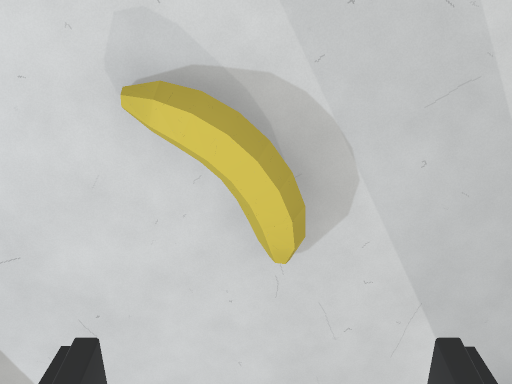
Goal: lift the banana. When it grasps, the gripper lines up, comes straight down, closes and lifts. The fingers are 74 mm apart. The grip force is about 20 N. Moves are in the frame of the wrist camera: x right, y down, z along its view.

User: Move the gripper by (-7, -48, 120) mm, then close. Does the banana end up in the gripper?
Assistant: No

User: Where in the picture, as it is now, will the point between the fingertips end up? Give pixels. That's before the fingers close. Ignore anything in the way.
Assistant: (245, 172)
